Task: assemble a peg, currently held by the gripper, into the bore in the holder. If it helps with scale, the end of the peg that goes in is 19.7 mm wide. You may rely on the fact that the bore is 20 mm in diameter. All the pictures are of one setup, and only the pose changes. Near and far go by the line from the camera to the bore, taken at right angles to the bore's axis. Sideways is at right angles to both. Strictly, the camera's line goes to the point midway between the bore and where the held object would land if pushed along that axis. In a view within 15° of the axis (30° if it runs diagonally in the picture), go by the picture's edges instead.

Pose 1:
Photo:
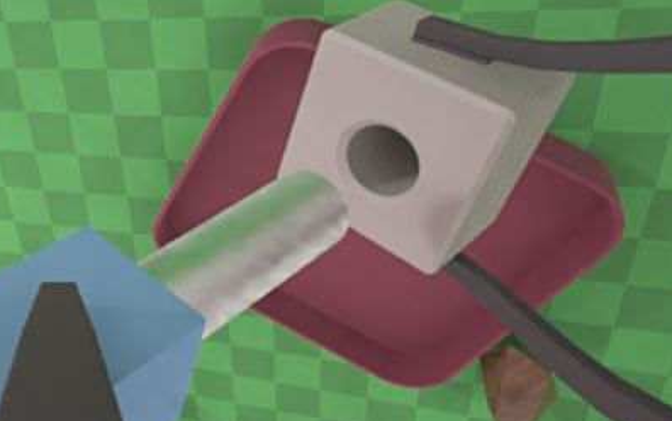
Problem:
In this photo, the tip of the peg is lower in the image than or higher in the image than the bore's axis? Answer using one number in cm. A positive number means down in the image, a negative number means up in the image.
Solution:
0.00
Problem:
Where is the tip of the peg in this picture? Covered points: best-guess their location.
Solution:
(312, 207)

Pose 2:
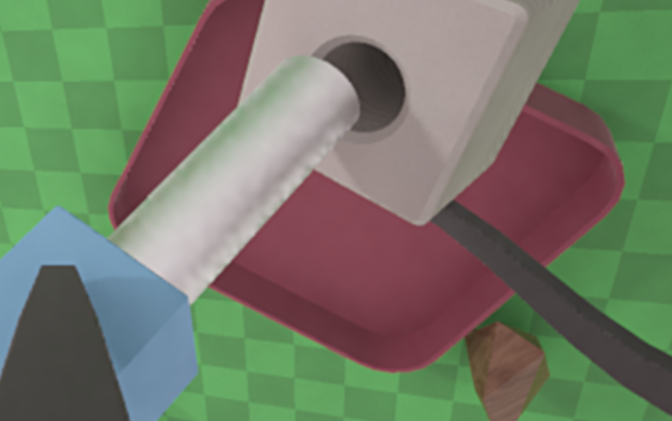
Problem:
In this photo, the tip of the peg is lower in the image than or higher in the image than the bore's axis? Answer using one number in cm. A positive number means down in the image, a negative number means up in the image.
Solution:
-0.37
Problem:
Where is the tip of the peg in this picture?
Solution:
(319, 90)

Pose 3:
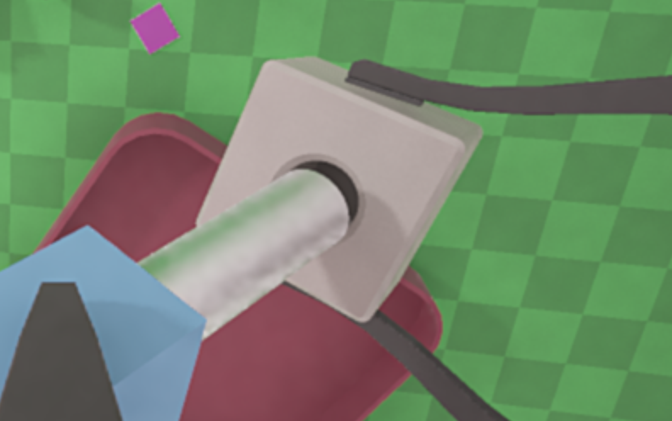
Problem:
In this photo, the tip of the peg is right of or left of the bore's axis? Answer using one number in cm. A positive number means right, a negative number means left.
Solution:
0.18
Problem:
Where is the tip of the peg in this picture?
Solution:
(312, 207)

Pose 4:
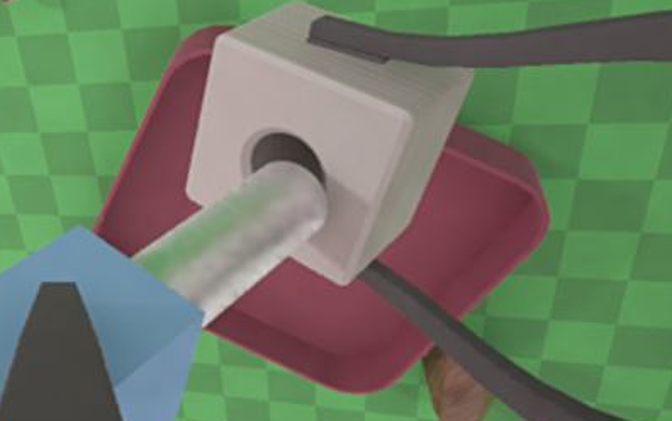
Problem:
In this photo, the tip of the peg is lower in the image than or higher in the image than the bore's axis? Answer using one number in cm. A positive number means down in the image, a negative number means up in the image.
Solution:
0.62
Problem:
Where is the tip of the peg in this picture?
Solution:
(291, 197)

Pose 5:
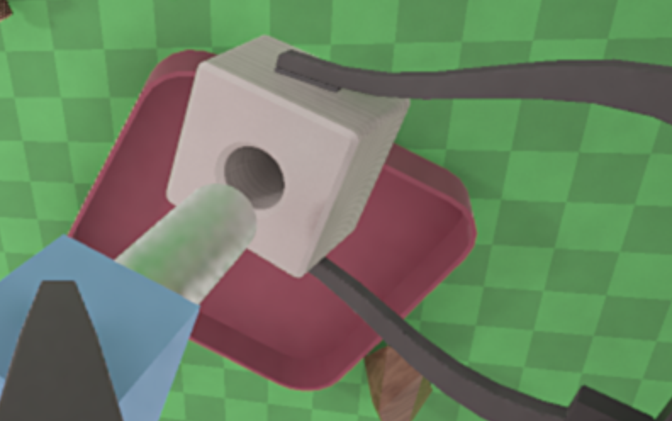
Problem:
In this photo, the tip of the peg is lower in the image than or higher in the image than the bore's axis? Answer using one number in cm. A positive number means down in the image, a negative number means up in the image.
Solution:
0.39
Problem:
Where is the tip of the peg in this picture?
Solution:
(221, 217)

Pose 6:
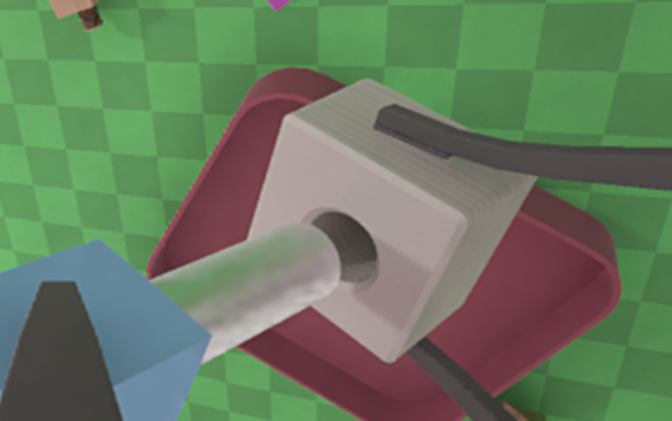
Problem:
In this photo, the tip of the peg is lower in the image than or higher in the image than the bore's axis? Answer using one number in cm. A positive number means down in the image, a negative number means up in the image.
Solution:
-0.22
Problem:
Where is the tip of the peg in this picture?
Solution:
(305, 260)

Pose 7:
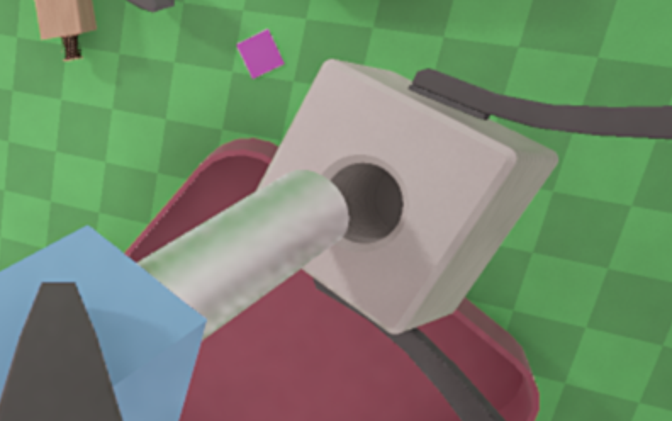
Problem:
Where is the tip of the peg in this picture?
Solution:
(312, 207)

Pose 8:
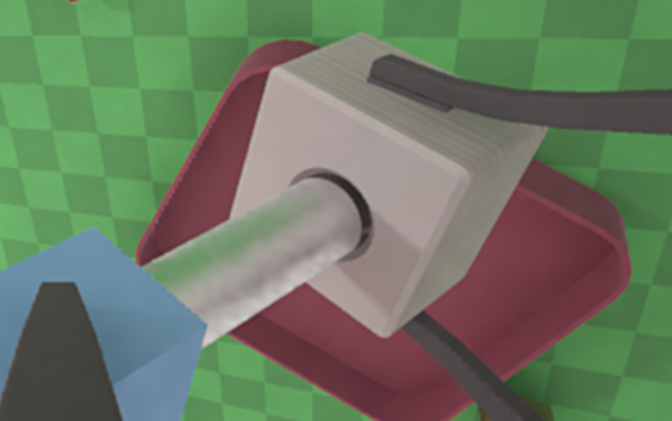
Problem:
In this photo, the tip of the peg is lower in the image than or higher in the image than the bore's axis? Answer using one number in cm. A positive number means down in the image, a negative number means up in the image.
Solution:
0.00
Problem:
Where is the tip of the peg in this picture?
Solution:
(325, 216)
